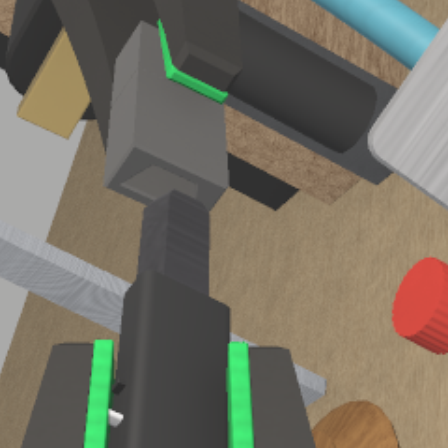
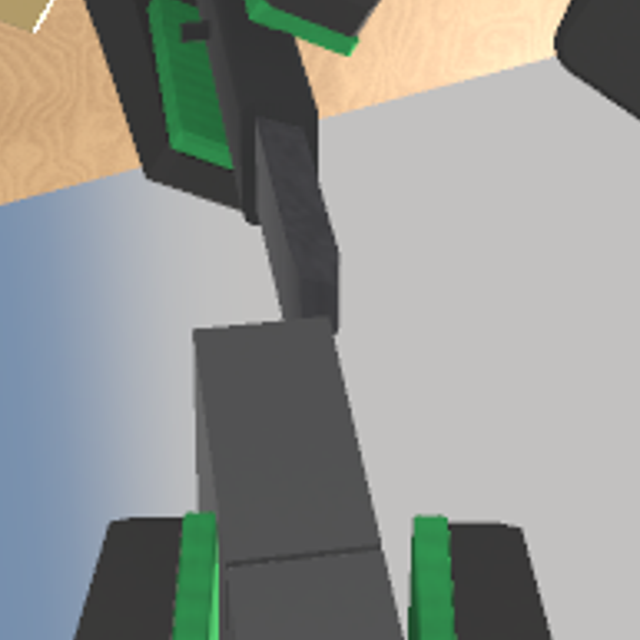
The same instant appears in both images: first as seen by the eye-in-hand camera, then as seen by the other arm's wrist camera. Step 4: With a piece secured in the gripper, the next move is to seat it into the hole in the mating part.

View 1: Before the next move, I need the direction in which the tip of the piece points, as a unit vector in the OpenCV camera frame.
[0.03, -0.47, 0.88]
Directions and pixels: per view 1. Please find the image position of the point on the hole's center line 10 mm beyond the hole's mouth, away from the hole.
[165, 237]
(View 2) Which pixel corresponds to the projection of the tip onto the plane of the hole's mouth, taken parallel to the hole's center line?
[340, 402]
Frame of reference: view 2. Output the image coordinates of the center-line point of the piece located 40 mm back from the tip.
[241, 16]
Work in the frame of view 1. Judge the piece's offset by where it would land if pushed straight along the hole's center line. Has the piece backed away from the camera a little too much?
No
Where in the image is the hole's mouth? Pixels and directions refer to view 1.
[166, 187]
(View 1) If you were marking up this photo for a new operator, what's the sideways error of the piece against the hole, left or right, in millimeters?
Right, 2 mm
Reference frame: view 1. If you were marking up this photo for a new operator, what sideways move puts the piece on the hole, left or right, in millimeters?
Left, 2 mm
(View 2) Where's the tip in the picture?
[319, 312]
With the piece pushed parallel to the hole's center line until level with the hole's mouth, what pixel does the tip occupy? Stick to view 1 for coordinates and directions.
[183, 160]
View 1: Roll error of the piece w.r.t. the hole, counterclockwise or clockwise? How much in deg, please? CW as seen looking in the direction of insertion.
clockwise, 1°
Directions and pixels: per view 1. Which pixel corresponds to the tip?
[183, 202]
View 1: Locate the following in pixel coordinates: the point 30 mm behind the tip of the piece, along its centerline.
[172, 390]
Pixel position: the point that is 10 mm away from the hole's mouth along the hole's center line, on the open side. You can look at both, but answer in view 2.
[242, 303]
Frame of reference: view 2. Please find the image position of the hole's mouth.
[260, 406]
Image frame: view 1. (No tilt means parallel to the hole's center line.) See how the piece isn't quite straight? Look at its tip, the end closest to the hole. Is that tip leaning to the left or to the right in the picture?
Right
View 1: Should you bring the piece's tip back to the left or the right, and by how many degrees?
The left, 2°
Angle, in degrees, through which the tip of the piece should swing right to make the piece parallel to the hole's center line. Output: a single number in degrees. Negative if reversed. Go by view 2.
-1
